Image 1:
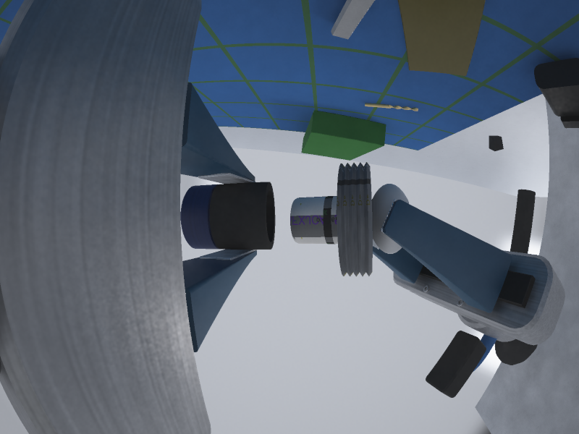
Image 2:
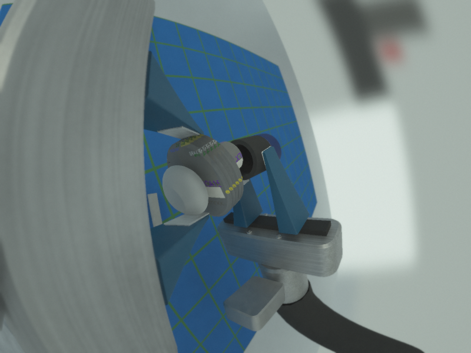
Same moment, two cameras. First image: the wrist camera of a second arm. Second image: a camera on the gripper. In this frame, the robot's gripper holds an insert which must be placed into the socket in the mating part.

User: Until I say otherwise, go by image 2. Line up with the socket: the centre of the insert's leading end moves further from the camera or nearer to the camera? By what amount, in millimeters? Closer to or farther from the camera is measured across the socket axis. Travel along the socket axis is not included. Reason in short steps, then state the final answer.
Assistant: Image 2: tip at (229, 155), socket at (239, 160)
Image 1: tip at (297, 220), socket at (270, 215)
Let g be the gap along the axis, d the offset away from image 2's camera, and s the offset downward in image 2
s ≈ -6.0 mm
In image 2 it looks 5.5 mm out along the axis: 0.66 g + 0.75 d + 0.02 s = 5.5
In image 1 it looks 13.8 mm out along the axis: 0.99 g - 0.02 d - 0.15 s = 13.8
Solving: g = 13.0 mm, d = -3.9 mm
Answer: 3.9 mm further
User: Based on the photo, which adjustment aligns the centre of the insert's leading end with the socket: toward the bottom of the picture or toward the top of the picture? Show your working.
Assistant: Tip at (229, 155), socket at (239, 160)
Gap along the axis ≈ 13.0 mm
Pushed straight in, it lands at (240, 152)
Its miss has a component of 7.4 px toward the top of the picture
Scale that way ≈ 1.24 px/mm
Offset = 7.4 / 1.24 = 6.0 mm
Answer: down
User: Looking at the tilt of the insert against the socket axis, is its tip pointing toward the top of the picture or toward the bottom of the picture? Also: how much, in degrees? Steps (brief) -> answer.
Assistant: Tip at (229, 155)
50 mm back along its center line: (182, 193)
If it were straight, that would be at (174, 173)
The difference has a component of 20.7 px toward the bottom of the picture
At about 1.67 px/mm, that's 20.7 / 1.67 = 12.4 mm
Its tail end leans asin(12.4 / 50) = 14° that way, so its tip points toward the top of the picture
Answer: 14° up
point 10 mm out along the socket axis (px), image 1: (290, 215)
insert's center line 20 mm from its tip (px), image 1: (335, 219)
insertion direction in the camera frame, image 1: [-1.00, 0.02, 0.08]
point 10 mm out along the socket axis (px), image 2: (231, 163)
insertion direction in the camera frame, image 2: [0.63, -0.29, 0.72]
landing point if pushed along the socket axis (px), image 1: (272, 221)
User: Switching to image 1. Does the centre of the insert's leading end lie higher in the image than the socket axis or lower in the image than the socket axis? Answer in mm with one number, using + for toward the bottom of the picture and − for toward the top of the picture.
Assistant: 2.9
